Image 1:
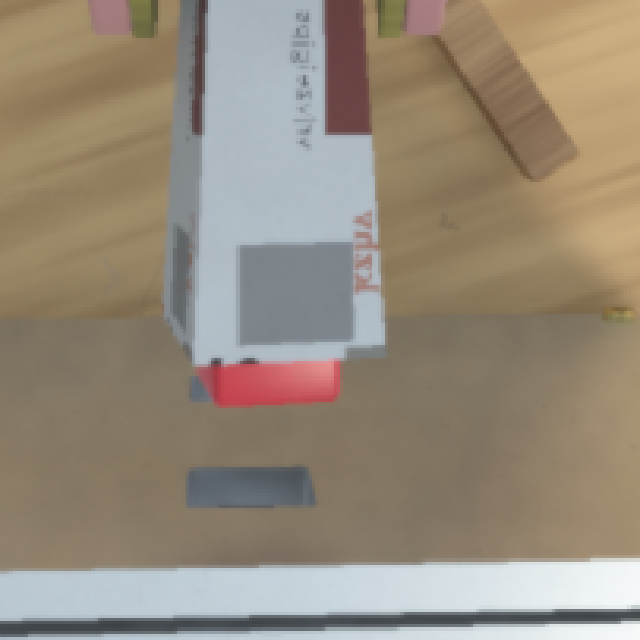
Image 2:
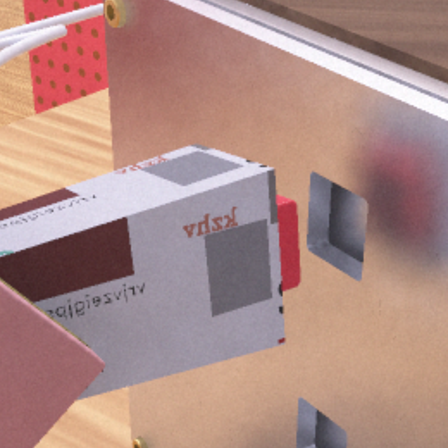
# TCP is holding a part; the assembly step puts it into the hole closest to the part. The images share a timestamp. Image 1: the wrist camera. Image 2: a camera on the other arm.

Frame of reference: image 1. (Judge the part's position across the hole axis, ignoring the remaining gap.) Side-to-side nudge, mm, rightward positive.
-1.6 mm

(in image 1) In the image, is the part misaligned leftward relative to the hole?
No

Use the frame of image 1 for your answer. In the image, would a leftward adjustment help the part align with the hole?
Yes

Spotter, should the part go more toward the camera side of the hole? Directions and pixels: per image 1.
No
